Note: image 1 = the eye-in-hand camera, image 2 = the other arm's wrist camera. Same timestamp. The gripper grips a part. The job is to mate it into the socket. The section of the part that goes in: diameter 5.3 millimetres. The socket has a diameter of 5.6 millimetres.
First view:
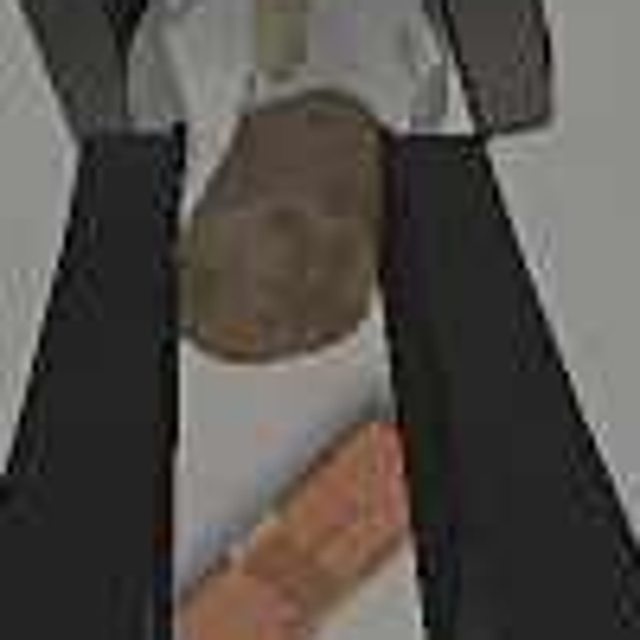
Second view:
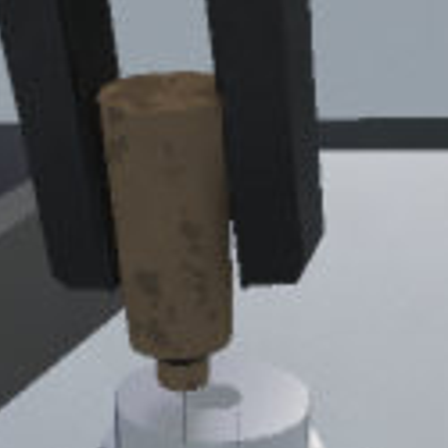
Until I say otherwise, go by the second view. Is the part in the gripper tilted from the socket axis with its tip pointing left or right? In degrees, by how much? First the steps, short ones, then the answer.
Tip at (183, 377)
30 mm back along its center line: (165, 98)
If it were straight, that would be at (184, 81)
The difference has a component of 18.2 px left
At about 11.19 px/mm, that's 18.2 / 11.19 = 1.6 mm
Its tail end leans asin(1.6 / 30) = 3° that way, so its tip points right
Final answer: 3° right

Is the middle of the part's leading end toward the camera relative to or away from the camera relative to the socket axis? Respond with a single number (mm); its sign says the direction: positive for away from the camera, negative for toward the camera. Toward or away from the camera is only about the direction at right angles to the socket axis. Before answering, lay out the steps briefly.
The second view: tip at (183, 377), socket at (212, 395)
The first view: tip at (315, 129), socket at (277, 126)
Let g be the gap along the axis, d the offset away from the second view's camera, and s the offset to the right in the second view
s ≈ -2.9 mm
In the second view it looks 1.7 mm out along the axis: 0.9 g + 0.44 d + 0.01 s = 1.7
In the first view it looks -0.4 mm out along the axis: 0.44 g + 0.8 d + 0.41 s = -0.4
Solving: g = 2.0 mm, d = -0.1 mm
Final answer: -0.1

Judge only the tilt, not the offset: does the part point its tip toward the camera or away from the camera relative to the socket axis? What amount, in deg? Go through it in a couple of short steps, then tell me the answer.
If it were straight, the part would be seen about 65° from end-on
It's seen about 55° from end-on
Its tail end leans 65 - 55 = 10° toward the camera, so its tip points away from the camera
Final answer: 10° away

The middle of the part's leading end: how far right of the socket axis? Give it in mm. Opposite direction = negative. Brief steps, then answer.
Tip at (183, 377), socket at (212, 395)
Gap along the axis ≈ 2.0 mm
Pushed straight in, it lands at (183, 395)
Its miss has a component of 29.5 px left
Scale that way ≈ 10.04 px/mm
Offset = 29.5 / 10.04 = 2.9 mm
Final answer: -2.9
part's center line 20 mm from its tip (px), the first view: (288, 220)
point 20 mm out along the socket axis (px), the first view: (239, 268)
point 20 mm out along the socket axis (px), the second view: (215, 206)
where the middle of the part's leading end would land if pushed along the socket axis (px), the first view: (318, 116)

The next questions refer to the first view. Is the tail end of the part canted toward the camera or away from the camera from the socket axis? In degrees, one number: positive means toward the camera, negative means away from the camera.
+10

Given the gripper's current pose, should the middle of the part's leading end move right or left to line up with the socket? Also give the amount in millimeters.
2.6 mm left

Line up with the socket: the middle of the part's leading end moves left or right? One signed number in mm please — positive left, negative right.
+2.6
